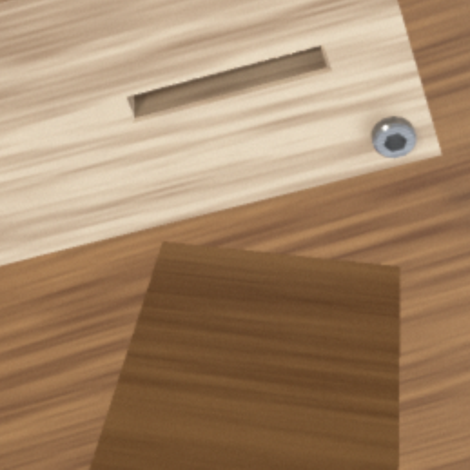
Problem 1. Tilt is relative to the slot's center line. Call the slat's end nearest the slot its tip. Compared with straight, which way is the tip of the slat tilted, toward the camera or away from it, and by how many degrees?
Away from the camera, 13°
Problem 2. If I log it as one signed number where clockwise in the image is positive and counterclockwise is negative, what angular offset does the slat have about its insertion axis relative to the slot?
16°
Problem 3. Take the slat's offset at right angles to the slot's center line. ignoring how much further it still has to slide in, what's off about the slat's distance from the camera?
it's too close
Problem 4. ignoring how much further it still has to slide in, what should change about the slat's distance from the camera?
make it farther
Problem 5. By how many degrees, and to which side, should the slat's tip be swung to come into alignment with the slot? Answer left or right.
10 degrees, left
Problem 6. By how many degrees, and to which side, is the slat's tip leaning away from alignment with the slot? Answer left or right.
10 degrees, right
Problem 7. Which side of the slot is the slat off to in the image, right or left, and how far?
Right, 3.8 mm
